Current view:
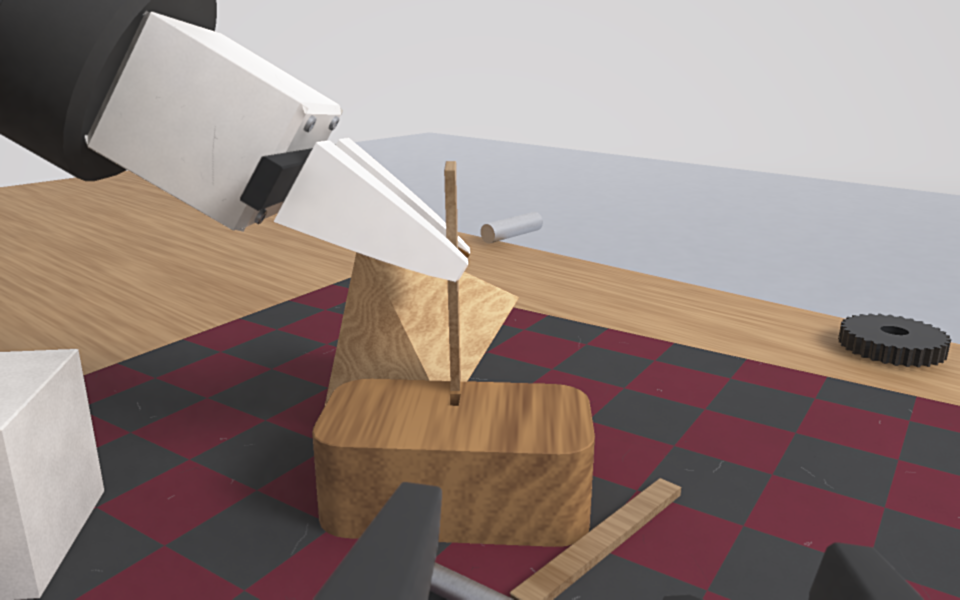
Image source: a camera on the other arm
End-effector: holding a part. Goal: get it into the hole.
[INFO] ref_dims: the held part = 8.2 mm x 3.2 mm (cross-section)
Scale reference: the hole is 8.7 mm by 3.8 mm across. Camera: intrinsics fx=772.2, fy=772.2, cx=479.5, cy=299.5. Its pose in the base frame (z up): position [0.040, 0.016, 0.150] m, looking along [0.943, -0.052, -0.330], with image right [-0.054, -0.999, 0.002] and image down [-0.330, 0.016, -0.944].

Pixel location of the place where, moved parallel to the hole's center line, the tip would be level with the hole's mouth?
(455, 386)
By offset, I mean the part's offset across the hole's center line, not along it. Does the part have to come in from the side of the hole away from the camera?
Yes
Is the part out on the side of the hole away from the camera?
Yes
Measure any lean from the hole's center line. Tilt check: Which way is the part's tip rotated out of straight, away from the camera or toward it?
The tip is rotated 10° away from the camera.
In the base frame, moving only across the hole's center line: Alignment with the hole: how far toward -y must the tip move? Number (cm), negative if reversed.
-0.08
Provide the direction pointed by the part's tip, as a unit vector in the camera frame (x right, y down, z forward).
[0.01, 0.87, 0.49]
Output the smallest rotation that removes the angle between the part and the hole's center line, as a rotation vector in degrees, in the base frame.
[1, 10, 0]
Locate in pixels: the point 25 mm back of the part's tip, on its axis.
(454, 323)
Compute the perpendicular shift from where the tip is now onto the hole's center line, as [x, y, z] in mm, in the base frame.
[-10.1, 0.8, 0.0]
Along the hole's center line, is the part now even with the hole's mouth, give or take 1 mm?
yes
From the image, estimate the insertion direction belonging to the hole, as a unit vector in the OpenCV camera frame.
[0.00, 0.94, 0.33]
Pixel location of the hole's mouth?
(454, 399)
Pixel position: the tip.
(455, 384)
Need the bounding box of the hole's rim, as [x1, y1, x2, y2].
[447, 393, 460, 405]
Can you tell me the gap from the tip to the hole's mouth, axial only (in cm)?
0.08
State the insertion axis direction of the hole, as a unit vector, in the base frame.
[0.00, 0.00, -1.00]
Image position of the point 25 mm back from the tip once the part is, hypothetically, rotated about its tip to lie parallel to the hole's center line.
(455, 317)
